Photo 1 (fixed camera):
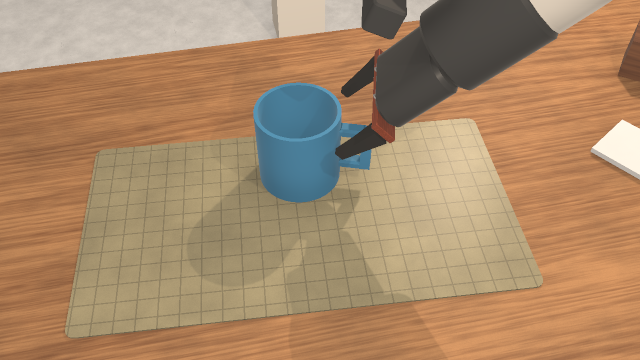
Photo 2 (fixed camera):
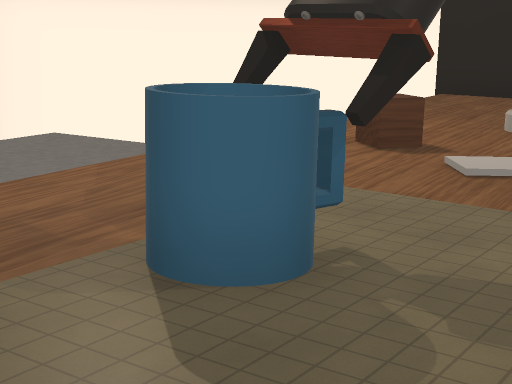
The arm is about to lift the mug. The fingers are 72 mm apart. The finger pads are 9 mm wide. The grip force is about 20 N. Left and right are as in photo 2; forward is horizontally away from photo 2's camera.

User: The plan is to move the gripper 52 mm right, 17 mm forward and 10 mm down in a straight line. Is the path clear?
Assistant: Yes.
